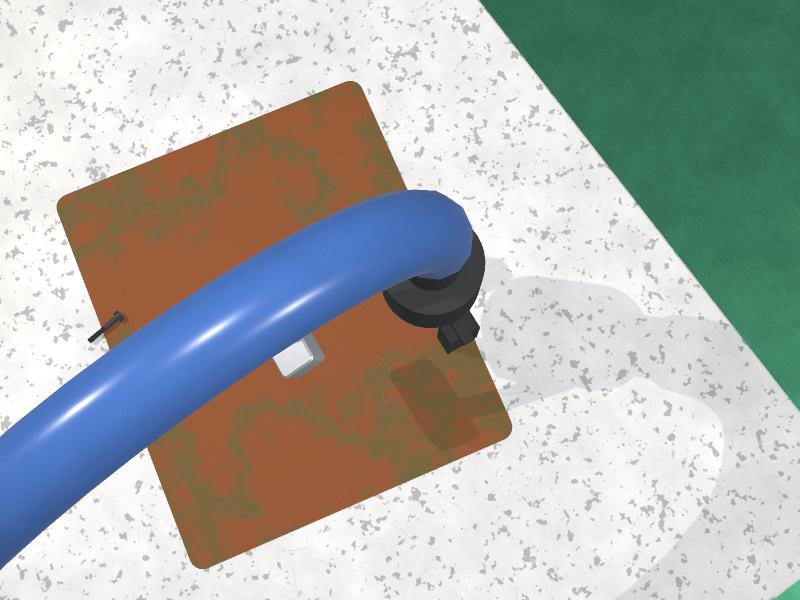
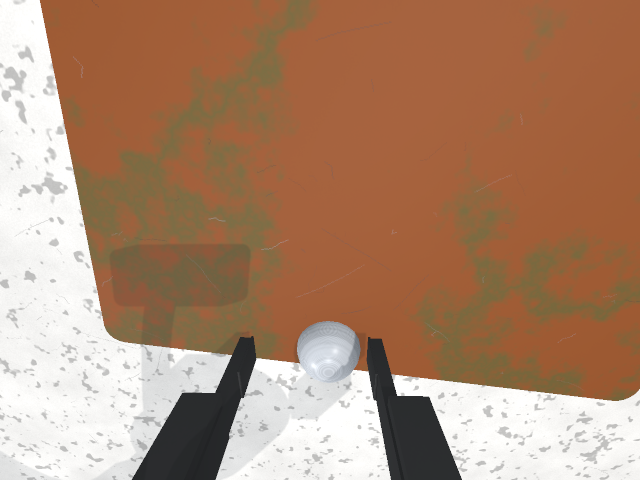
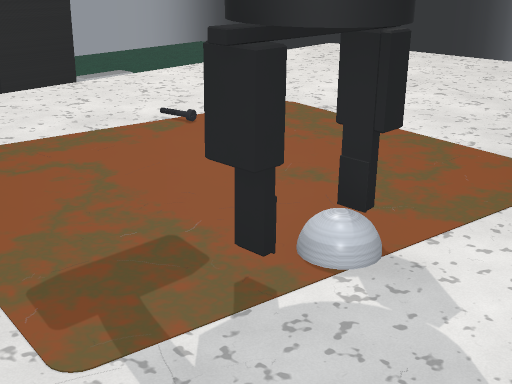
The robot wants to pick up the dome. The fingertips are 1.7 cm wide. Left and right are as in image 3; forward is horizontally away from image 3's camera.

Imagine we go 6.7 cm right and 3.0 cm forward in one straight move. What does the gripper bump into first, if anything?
The dome
